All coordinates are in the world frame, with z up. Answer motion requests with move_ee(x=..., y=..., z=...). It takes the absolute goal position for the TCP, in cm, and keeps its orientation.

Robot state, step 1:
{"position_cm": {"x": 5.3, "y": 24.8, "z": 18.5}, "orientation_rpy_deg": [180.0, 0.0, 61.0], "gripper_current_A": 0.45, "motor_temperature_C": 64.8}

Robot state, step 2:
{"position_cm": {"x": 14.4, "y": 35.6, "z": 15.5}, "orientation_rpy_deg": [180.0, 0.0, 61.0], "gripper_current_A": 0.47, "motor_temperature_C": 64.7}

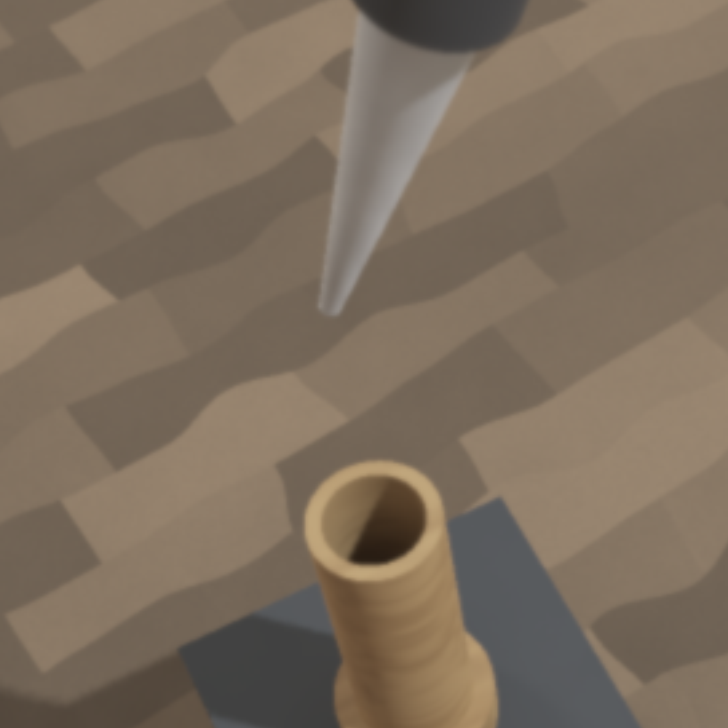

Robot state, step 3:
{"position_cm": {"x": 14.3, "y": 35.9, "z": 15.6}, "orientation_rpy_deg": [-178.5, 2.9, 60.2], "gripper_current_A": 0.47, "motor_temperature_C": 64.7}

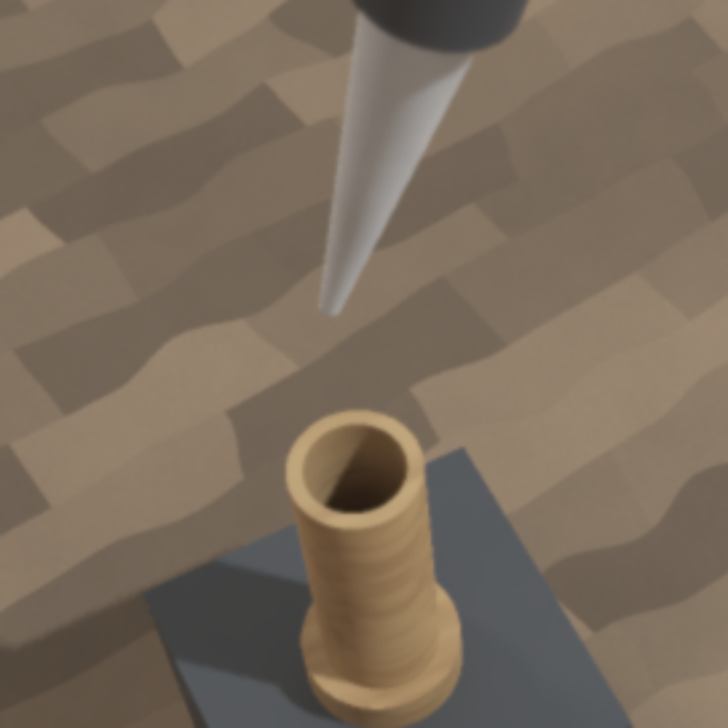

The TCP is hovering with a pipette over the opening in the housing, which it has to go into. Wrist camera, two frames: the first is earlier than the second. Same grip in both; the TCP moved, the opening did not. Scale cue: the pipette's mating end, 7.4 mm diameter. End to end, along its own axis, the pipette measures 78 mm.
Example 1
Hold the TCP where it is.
move_ee(x=14.3, y=35.9, z=15.6)
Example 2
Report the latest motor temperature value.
64.7 C
